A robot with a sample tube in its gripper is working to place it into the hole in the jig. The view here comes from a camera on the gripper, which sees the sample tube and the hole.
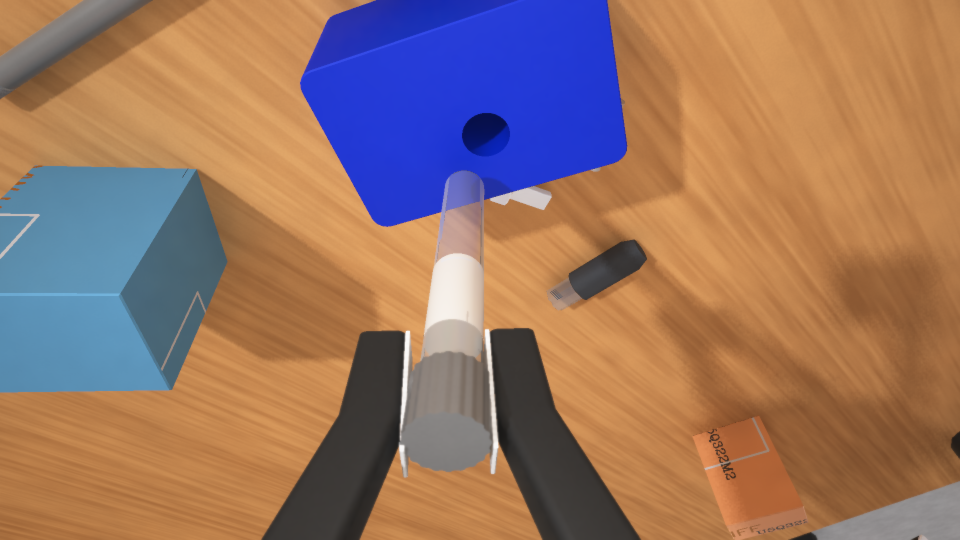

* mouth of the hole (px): (486, 135)
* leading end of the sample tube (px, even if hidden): (464, 187)
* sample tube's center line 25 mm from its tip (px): (461, 224)
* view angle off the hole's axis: 28°
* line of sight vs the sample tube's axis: 25°
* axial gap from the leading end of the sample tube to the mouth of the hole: 8.8 mm
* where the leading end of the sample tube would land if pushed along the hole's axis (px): (463, 172)

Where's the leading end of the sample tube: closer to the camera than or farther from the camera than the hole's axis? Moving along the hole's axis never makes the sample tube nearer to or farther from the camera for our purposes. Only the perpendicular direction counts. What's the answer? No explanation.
farther

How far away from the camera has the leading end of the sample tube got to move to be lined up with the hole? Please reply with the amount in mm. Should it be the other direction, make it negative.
-13.2

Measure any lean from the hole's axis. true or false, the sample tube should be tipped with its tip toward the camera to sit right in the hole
true

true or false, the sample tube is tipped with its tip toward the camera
false

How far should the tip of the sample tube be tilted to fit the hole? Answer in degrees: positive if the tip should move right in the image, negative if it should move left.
-3°

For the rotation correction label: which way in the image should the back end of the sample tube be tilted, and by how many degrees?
Right, 3°
